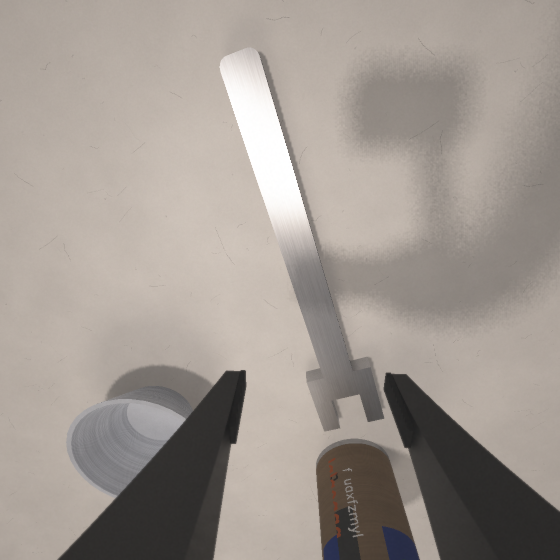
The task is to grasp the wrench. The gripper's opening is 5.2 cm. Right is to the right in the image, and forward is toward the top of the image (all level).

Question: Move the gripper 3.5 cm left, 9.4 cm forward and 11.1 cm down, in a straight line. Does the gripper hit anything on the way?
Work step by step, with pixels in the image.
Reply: Path of the gripper's tip: [314, 379] to [246, 116]
Height above the table: 12.0 cm to 0.9 cm
Nothing is in the way.
Answer: No.
